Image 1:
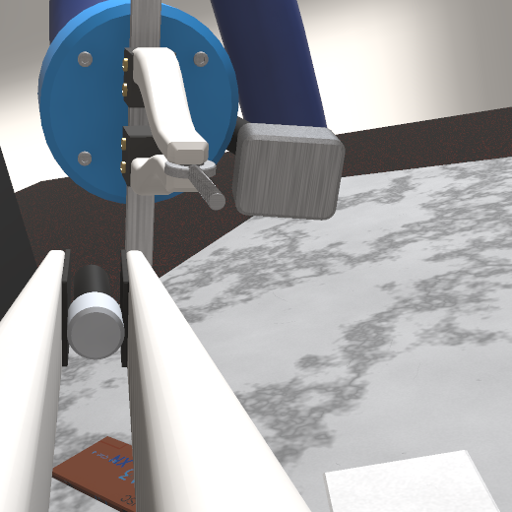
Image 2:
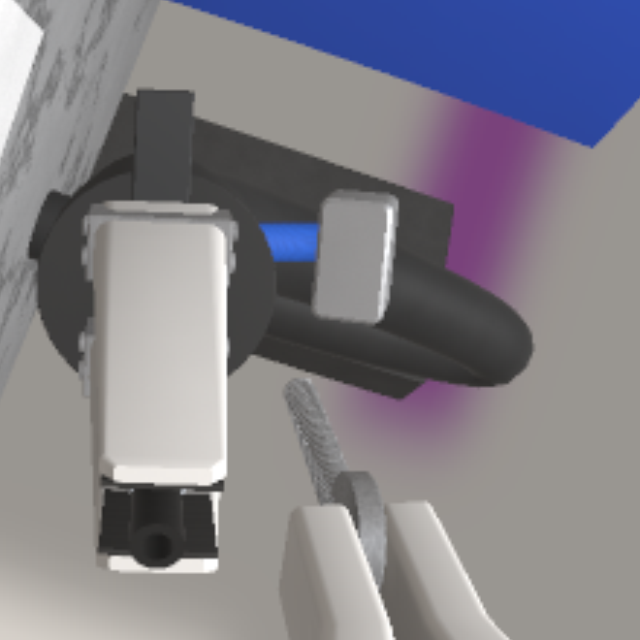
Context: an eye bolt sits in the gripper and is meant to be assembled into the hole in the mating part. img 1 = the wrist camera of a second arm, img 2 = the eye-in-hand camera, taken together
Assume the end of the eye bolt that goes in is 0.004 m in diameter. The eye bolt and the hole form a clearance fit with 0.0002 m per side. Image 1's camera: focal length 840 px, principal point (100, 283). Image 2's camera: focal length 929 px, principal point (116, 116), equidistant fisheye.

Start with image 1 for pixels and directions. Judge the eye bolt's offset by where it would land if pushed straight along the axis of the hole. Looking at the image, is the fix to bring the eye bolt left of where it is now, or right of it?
The fix is to bring it left.
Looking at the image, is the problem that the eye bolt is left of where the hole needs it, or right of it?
It's right of it.
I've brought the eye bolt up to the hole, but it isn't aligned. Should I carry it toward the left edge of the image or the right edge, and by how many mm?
The left edge, 31.5 mm
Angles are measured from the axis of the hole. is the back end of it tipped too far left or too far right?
left
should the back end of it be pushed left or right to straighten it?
right
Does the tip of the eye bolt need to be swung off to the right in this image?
No.
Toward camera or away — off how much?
5.3 mm toward the camera.
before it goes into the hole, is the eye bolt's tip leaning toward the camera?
no
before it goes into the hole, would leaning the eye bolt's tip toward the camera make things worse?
no
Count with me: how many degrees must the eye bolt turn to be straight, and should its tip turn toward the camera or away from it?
2 degrees, toward the camera.
